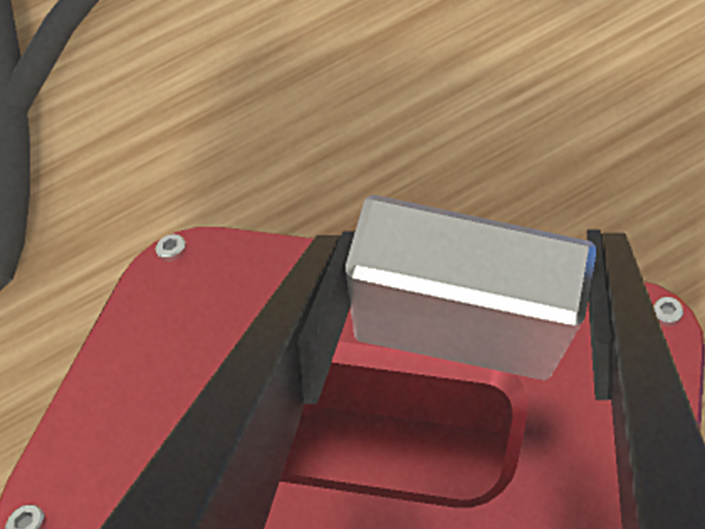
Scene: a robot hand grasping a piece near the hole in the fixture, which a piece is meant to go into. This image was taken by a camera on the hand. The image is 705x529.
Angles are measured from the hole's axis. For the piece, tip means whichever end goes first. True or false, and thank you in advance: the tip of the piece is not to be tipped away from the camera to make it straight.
True
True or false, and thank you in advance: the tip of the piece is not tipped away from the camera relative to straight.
False
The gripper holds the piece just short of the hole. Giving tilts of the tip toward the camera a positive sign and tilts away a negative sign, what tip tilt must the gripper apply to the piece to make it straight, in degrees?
+20.5°
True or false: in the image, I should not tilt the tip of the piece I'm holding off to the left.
True
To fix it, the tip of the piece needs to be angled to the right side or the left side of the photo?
It needs to be angled to the right side.
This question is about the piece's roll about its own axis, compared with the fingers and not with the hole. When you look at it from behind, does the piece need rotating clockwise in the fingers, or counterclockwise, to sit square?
counterclockwise
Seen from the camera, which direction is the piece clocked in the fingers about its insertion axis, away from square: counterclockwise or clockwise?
clockwise
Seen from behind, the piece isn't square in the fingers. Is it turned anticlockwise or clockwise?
clockwise
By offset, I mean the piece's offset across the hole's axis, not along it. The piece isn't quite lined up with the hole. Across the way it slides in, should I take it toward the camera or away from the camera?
toward
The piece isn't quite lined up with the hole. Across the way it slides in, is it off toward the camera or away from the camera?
away
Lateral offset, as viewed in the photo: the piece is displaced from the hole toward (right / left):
Right
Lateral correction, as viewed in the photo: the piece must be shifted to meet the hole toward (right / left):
Left
